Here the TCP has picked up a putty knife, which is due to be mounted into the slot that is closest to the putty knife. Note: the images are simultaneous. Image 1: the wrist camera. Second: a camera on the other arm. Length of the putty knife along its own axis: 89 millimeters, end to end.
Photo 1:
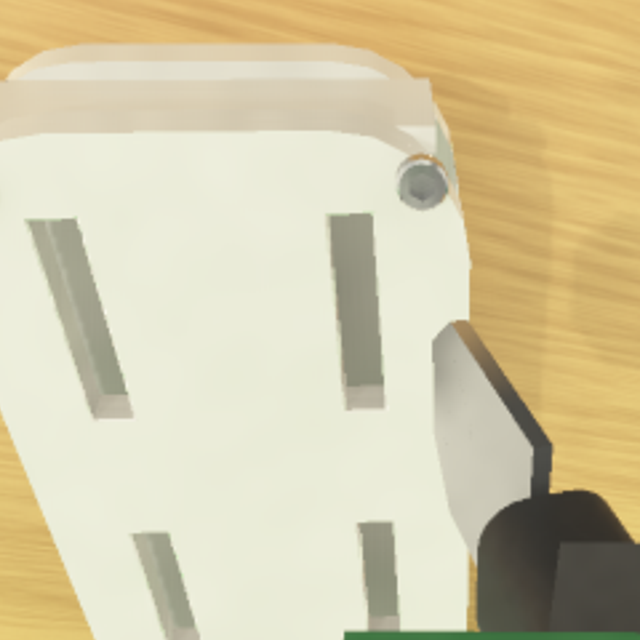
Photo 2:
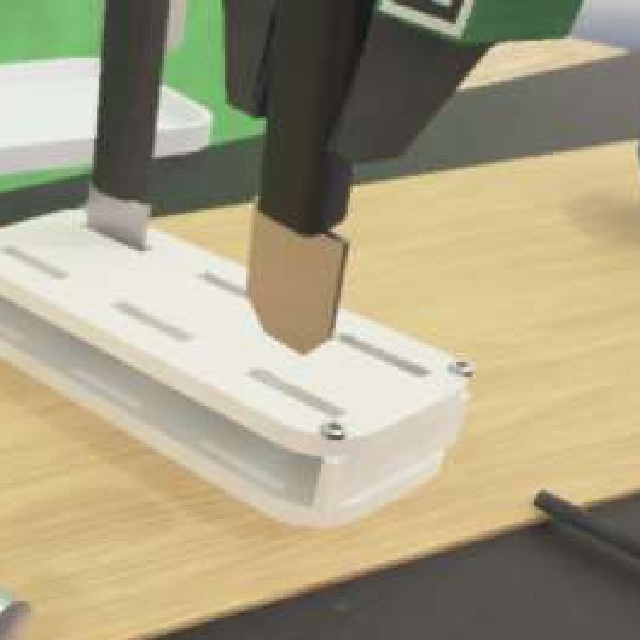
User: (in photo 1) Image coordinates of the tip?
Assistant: (436, 386)
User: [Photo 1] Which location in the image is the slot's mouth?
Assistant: (358, 320)
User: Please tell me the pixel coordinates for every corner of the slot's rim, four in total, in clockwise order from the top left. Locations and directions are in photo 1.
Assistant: (325, 215), (372, 214), (385, 409), (345, 411)
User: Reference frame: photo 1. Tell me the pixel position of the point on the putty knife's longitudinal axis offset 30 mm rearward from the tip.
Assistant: (527, 544)
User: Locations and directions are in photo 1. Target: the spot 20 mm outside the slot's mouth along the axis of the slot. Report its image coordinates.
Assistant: (359, 421)
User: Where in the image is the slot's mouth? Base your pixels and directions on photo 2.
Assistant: (294, 391)
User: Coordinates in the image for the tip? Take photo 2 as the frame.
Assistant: (284, 343)
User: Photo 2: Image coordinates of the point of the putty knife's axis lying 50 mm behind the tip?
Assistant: (311, 135)
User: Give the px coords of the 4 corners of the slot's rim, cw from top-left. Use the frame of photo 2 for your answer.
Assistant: (243, 372), (257, 366), (348, 411), (334, 418)
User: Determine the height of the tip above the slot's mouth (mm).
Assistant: 15.4 mm
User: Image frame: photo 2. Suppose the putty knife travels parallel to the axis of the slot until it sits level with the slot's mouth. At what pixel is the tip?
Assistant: (272, 404)
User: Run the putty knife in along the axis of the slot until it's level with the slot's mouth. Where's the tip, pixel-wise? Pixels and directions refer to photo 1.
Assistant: (429, 312)
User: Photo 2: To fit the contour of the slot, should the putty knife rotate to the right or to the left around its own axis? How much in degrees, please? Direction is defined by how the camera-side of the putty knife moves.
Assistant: right, 2°
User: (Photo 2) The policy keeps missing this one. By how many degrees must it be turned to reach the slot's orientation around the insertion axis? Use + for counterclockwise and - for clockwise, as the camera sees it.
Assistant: 2°
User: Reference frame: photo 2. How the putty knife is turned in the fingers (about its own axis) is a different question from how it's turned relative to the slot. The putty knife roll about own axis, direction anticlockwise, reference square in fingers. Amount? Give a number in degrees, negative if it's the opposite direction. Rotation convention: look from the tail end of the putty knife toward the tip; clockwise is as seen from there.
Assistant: -2
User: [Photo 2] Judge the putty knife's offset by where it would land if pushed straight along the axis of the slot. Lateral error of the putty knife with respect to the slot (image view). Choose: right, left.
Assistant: Left
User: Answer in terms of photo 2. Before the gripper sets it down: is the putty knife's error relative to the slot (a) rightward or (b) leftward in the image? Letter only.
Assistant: b
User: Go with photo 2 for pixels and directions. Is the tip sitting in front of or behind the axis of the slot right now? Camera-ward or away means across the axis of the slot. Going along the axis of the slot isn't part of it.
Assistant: in front
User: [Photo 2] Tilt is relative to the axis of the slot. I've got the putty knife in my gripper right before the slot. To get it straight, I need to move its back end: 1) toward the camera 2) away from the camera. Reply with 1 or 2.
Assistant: 2
